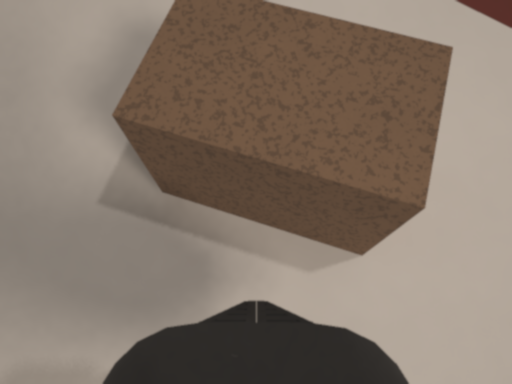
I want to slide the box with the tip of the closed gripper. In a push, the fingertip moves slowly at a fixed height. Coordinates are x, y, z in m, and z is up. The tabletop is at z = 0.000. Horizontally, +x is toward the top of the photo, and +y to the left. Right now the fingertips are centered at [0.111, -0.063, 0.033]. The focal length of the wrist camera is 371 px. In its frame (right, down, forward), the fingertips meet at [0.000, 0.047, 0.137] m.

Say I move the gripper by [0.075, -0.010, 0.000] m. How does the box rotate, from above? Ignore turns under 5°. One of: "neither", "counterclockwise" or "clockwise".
neither

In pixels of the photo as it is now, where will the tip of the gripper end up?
[278, 139]

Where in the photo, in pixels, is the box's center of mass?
[282, 132]

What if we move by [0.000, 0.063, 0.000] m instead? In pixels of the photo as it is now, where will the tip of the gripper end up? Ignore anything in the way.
[85, 319]

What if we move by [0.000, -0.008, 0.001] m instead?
[278, 319]

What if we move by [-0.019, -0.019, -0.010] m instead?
[307, 372]

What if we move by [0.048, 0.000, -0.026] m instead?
[256, 216]
